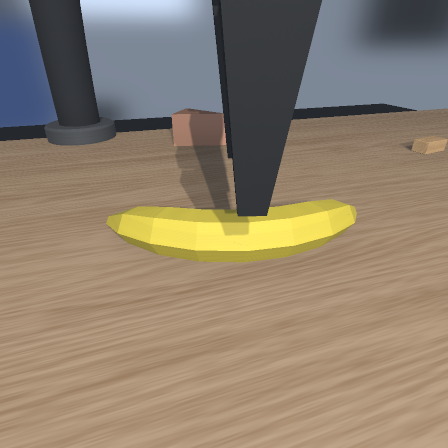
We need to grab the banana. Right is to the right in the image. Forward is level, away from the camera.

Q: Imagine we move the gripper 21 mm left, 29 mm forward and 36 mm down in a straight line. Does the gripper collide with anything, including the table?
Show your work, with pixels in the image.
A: Path of the gripper's tip: (243, 179) to (208, 213)
Height above the table: 47 mm to 11 mm
After 39 mm, a finger hits the banana at (227, 237).
Answer: Yes
